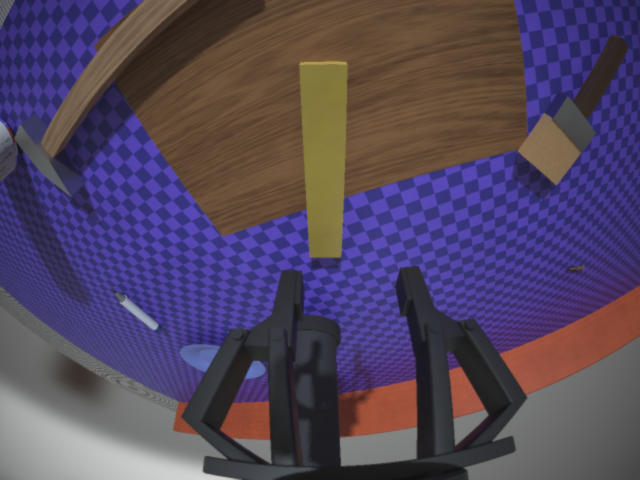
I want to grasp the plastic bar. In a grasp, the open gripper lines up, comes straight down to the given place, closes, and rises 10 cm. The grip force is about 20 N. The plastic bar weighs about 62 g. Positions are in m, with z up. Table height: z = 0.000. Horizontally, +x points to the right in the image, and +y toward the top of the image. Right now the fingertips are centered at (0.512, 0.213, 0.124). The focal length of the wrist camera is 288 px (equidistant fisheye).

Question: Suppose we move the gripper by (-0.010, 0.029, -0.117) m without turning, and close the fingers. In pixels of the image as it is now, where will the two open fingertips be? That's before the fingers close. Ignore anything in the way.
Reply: (296, 124) and (356, 123)

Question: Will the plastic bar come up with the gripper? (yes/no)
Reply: yes
